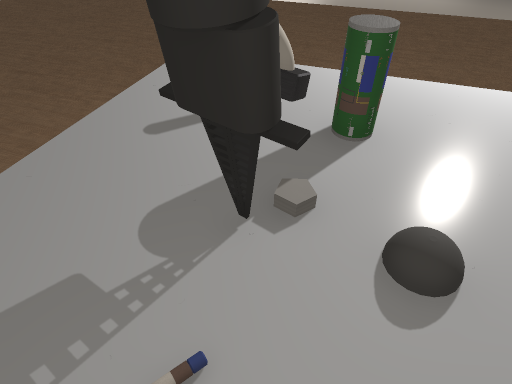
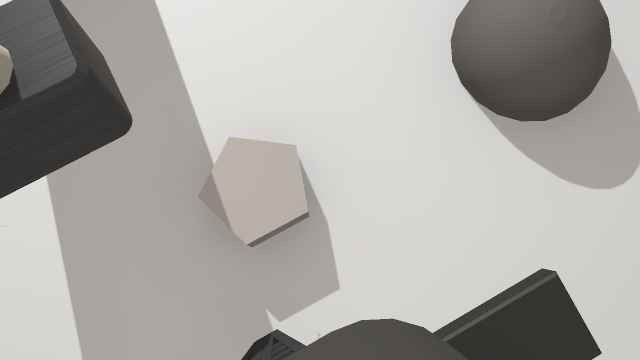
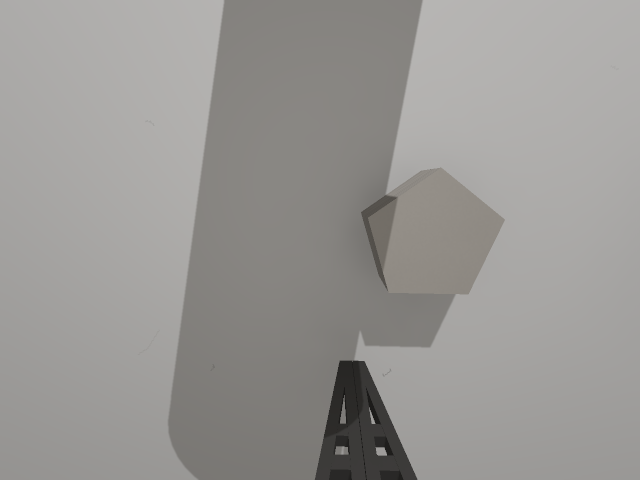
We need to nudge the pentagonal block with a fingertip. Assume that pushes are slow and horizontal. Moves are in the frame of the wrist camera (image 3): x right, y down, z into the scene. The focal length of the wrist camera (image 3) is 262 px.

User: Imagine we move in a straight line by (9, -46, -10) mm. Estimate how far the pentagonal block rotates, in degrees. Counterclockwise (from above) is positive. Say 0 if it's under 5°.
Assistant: -18

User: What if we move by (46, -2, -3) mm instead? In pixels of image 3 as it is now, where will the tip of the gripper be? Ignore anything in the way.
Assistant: (475, 363)
